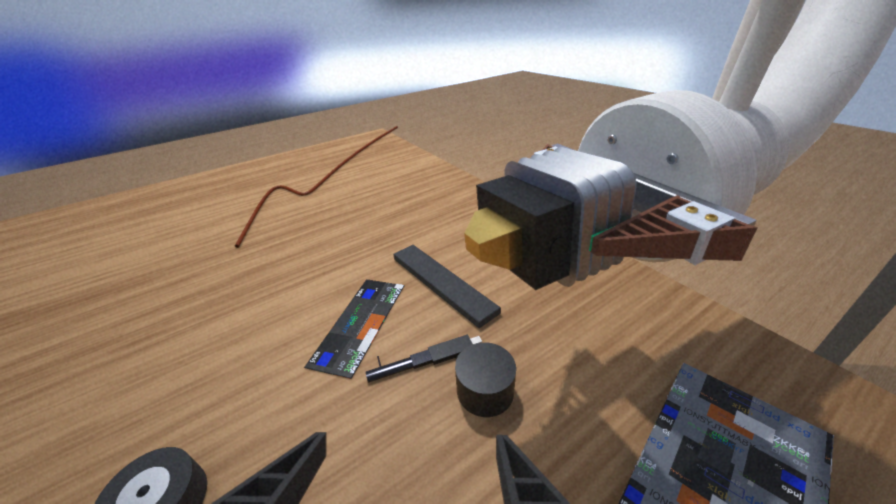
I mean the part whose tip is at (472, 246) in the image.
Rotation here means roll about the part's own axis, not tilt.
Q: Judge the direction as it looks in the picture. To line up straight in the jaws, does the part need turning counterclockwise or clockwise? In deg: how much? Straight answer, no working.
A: 4.9 degrees clockwise

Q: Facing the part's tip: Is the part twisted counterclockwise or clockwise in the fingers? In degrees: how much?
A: 4.9 degrees counterclockwise
